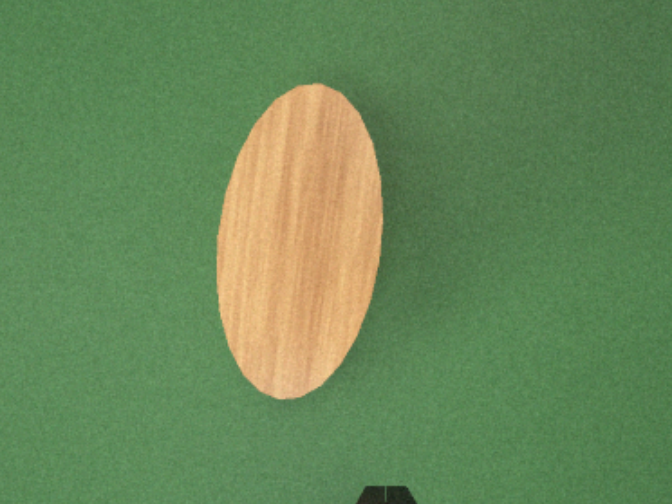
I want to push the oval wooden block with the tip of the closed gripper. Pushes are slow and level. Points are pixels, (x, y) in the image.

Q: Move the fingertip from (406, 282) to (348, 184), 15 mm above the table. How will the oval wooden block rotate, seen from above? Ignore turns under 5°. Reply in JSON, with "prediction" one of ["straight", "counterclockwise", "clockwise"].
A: {"prediction": "counterclockwise"}

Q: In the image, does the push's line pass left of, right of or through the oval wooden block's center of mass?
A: Right of it

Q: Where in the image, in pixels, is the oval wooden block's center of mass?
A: (304, 248)
